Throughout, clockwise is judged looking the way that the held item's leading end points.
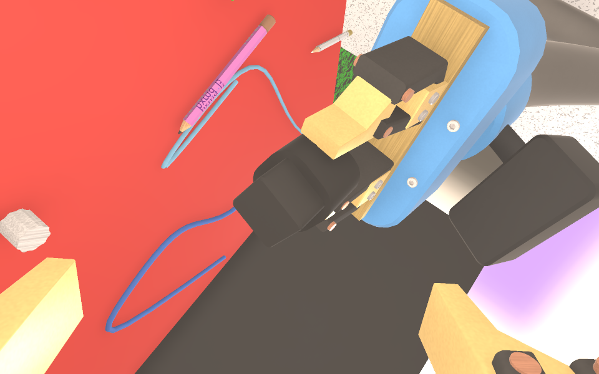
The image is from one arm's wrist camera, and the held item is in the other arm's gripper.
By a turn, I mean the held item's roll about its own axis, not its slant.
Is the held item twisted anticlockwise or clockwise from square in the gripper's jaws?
anticlockwise
